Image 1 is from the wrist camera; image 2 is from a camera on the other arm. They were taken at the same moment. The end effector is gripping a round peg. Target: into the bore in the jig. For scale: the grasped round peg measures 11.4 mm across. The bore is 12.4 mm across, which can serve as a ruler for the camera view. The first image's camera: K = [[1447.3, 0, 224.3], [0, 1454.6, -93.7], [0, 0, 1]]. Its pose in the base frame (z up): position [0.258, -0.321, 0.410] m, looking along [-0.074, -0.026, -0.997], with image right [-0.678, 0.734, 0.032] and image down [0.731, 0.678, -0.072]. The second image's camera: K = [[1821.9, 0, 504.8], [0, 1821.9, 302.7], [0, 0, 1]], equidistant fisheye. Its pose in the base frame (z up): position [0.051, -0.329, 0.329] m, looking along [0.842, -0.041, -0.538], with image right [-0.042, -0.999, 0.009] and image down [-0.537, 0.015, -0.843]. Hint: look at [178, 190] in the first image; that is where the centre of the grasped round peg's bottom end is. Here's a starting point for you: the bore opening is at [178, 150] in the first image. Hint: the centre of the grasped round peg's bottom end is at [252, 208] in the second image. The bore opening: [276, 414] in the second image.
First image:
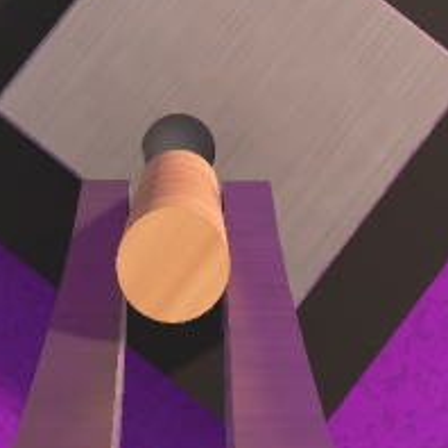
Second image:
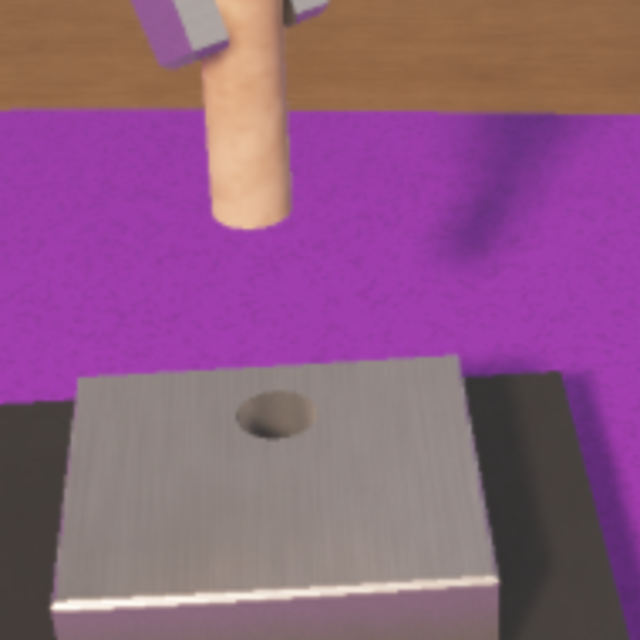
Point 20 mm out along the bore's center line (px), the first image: [178, 163]
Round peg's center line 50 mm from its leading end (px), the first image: [174, 247]
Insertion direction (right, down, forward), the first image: [-0.03, 0.07, 1.00]
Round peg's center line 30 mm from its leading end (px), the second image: [241, 14]
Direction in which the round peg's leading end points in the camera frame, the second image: [-0.01, 0.85, 0.53]
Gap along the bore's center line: 35 mm
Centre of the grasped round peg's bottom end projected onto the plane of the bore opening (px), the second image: [267, 408]
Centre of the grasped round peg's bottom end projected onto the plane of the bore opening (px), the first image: [178, 164]
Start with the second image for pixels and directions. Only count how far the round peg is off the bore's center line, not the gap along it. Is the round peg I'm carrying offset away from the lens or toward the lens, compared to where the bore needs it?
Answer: It's offset away from the lens.
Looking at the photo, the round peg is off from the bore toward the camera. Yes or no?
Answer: No
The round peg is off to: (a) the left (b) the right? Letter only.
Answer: a
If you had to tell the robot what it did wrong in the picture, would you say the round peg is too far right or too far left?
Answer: I'd say it's too far left.
